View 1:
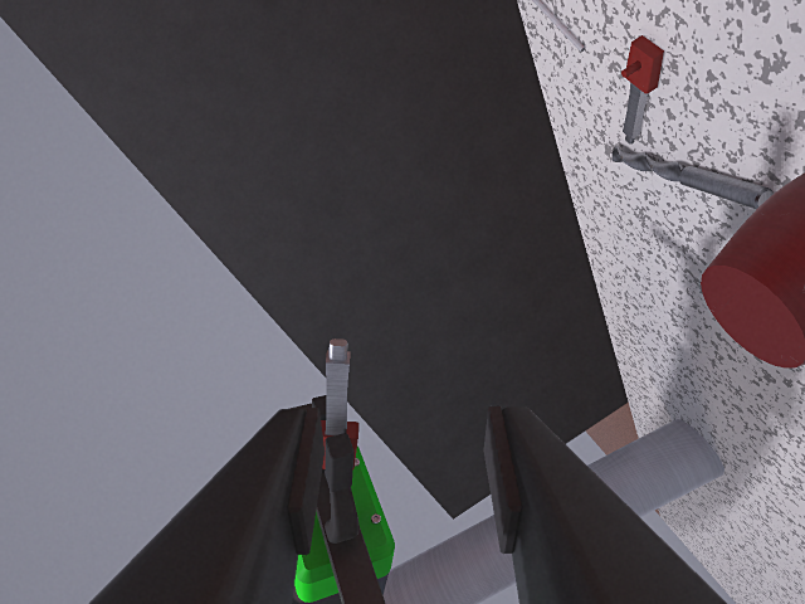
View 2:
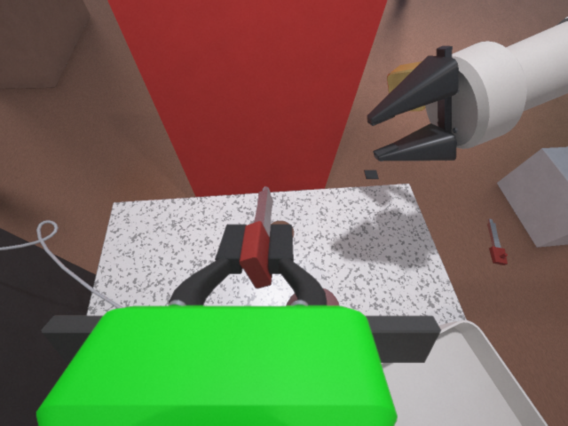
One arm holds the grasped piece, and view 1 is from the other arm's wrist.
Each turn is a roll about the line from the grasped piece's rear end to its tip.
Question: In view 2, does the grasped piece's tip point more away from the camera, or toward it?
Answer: Away

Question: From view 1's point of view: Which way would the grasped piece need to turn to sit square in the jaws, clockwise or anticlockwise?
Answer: Anticlockwise

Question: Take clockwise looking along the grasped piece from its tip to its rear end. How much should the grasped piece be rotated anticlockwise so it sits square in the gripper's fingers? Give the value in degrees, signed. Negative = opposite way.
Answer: 21

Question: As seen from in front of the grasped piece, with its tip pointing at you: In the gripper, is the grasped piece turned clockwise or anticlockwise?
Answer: Clockwise
